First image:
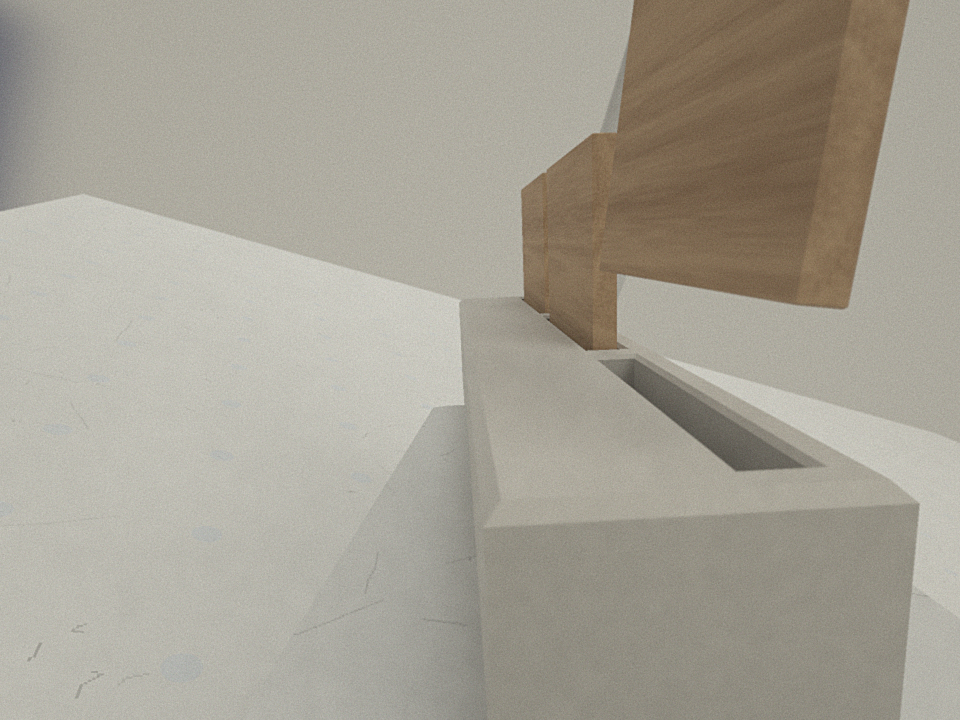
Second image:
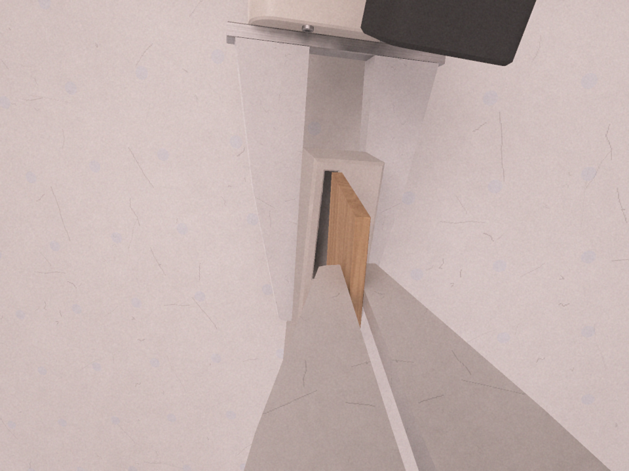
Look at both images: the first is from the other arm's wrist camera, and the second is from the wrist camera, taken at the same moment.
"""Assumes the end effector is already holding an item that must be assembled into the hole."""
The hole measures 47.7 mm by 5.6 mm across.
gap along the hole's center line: 12.2 mm
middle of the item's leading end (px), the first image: (680, 283)
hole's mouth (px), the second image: (325, 227)
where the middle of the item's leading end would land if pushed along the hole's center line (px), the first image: (678, 399)

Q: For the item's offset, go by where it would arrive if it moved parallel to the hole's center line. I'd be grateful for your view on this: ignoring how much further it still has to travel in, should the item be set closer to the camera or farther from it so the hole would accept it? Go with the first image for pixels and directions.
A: farther

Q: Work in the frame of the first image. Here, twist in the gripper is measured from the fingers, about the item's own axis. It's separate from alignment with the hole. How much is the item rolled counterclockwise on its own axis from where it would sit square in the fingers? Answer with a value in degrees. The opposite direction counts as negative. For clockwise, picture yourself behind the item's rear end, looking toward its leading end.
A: -4
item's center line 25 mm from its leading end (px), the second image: (341, 256)
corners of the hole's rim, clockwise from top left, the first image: (596, 356), (634, 354), (814, 464), (740, 468)
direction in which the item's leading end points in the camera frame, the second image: [-0.07, -0.35, 0.94]
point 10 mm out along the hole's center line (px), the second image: (330, 236)
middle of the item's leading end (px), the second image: (333, 230)

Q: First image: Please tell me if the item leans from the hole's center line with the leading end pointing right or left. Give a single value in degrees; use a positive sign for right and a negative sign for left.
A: -7

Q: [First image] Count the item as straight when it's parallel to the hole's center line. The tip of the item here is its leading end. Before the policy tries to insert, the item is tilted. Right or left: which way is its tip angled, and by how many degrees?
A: Left, 7 degrees
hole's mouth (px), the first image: (669, 392)
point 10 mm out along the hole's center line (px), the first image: (670, 302)
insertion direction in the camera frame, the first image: [0.04, 0.98, 0.18]

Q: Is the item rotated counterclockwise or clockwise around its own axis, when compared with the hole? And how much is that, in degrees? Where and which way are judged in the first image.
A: 3 degrees counterclockwise
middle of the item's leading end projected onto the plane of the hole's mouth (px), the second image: (326, 220)
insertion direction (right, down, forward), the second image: [-0.20, -0.36, 0.91]

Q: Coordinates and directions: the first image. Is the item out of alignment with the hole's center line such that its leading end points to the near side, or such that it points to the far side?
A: near side
